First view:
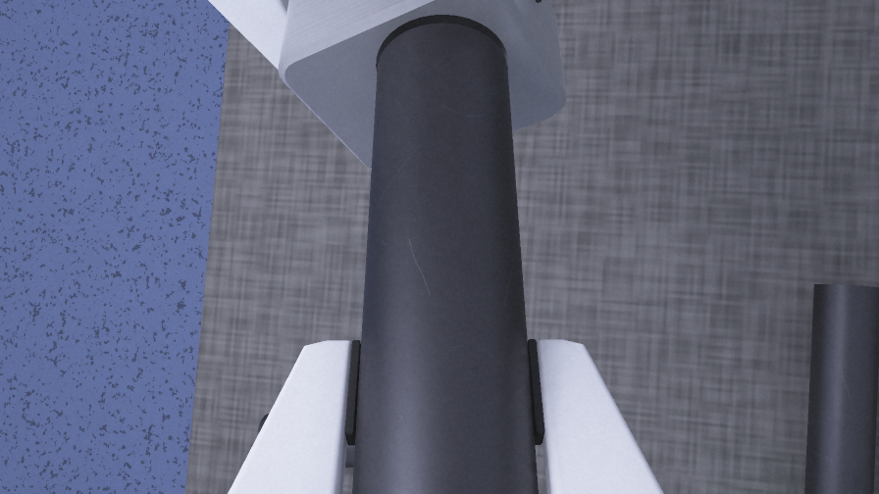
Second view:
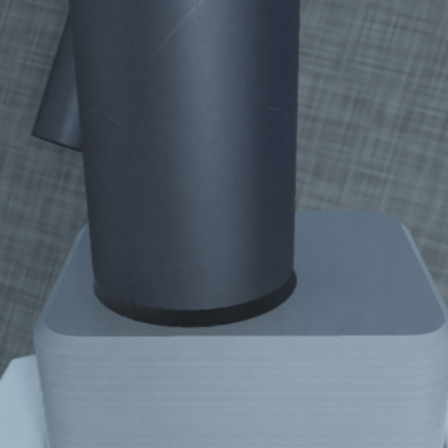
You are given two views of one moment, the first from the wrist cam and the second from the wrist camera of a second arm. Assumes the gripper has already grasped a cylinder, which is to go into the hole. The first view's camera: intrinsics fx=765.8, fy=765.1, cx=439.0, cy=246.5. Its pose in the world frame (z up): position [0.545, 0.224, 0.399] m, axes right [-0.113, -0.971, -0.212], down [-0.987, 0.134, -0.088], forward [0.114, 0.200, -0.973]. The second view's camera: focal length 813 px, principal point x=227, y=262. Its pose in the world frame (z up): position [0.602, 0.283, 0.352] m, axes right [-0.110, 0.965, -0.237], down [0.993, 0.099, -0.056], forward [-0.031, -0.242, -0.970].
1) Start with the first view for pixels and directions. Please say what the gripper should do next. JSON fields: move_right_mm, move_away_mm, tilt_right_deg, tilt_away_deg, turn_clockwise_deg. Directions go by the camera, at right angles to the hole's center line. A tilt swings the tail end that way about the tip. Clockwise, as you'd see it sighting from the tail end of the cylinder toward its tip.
{"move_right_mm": 0.0, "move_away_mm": 0.3, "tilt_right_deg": 0, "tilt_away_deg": 0, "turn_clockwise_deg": 0}
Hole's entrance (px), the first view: x=442, y=67
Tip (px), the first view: x=442, y=74
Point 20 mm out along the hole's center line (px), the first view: x=442, y=138
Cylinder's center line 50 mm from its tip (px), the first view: x=443, y=277
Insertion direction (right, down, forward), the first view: [0.00, -0.84, 0.55]
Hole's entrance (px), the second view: x=195, y=277
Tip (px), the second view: x=193, y=262
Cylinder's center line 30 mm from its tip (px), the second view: x=186, y=40
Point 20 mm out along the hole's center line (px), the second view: x=191, y=138
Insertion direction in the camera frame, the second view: [0.01, 0.91, 0.42]
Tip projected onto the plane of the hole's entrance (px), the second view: x=194, y=278
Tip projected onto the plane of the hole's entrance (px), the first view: x=442, y=66
